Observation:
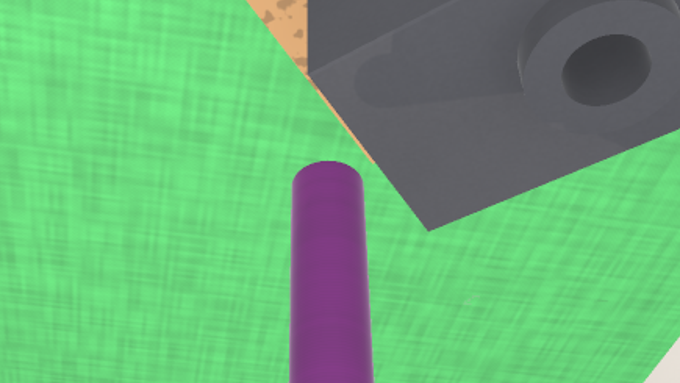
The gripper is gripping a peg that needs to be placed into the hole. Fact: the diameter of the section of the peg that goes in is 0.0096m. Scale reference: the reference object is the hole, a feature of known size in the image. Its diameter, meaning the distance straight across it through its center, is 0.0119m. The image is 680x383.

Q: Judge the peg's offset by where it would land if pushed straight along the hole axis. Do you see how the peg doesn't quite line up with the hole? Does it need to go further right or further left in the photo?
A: It needs to go further right.
